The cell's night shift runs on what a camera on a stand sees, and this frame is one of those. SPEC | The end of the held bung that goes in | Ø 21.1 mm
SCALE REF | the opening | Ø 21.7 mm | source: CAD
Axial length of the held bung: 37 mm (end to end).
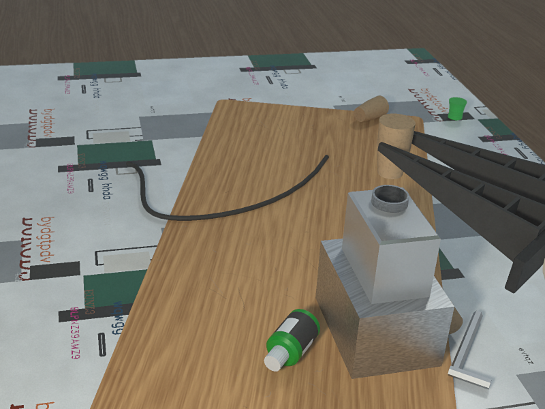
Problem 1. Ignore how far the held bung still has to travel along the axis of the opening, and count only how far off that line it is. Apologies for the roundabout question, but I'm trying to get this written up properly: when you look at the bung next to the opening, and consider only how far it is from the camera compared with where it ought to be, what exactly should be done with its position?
Move it farther from the camera

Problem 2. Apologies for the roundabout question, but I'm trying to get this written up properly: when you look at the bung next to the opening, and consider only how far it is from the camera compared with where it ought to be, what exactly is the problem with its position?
It's too close to the camera

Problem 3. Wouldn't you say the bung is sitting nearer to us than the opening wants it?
Yes

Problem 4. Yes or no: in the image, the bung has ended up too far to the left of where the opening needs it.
Yes

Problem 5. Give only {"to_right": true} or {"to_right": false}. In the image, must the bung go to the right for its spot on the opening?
{"to_right": true}
